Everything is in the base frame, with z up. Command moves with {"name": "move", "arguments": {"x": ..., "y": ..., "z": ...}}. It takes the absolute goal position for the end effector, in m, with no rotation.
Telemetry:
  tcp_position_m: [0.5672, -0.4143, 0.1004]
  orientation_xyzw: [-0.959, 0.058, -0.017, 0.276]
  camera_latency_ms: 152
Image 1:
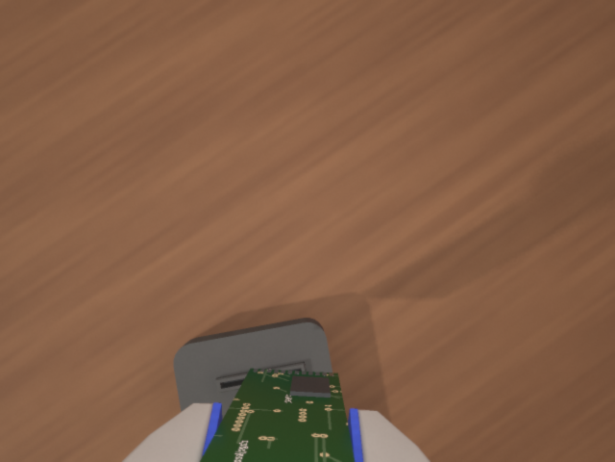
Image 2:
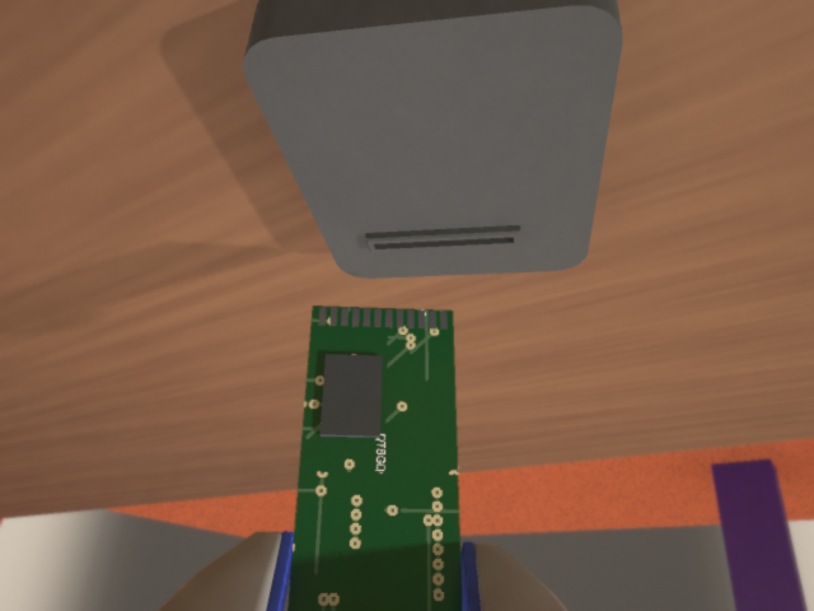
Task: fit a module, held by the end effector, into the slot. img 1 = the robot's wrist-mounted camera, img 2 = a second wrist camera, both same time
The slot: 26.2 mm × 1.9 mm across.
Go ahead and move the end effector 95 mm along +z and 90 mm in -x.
{"name": "move", "arguments": {"x": 0.4772, "y": -0.4143, "z": 0.1954}}
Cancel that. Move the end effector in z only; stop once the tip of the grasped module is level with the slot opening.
{"name": "move", "arguments": {"x": 0.5672, "y": -0.4143, "z": 0.0884}}
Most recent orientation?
[-0.959, 0.058, -0.017, 0.276]
